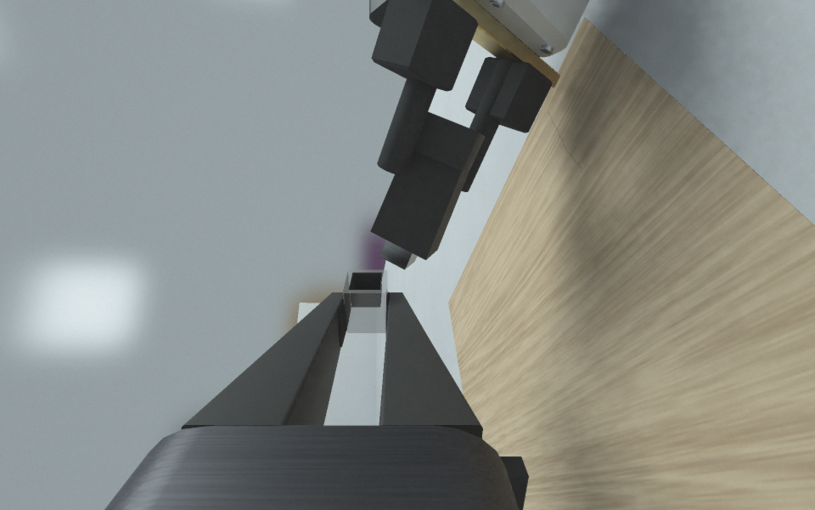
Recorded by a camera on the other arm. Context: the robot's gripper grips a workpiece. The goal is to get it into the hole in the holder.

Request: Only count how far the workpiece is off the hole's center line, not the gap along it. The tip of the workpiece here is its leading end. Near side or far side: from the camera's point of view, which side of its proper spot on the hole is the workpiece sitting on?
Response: Far side

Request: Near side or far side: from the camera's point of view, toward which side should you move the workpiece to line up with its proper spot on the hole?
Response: Near side

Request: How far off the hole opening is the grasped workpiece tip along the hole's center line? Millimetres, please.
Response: 8.9 mm

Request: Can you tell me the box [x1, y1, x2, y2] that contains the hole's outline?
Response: [349, 273, 381, 289]

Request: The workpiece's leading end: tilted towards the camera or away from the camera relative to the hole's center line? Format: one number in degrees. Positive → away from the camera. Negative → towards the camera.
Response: -5

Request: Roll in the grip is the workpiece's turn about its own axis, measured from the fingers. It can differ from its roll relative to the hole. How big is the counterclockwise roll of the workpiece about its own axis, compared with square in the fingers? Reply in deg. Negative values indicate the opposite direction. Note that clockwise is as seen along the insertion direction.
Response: 31

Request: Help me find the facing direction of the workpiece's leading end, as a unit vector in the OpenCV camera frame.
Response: [-0.36, 0.87, 0.34]

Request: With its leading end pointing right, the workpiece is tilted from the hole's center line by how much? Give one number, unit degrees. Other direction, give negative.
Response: -21

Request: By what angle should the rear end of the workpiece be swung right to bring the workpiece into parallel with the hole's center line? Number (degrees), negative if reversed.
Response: -21

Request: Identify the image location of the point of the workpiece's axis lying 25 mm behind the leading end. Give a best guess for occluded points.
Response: [416, 213]

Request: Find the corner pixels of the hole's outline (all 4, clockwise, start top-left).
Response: [353, 273], [381, 273], [380, 289], [349, 289]

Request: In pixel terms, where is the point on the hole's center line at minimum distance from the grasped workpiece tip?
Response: [365, 265]

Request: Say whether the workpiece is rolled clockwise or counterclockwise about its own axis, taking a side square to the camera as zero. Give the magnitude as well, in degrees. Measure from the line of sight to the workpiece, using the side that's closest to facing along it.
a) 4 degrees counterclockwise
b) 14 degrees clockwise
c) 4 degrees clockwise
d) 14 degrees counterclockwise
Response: b

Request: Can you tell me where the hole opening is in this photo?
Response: [366, 280]

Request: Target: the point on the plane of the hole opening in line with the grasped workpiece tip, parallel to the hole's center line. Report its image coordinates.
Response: [397, 275]

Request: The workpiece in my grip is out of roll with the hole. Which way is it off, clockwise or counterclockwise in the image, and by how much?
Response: Clockwise, by 24°.

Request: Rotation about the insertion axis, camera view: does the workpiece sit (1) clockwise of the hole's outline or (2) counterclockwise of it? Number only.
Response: 1
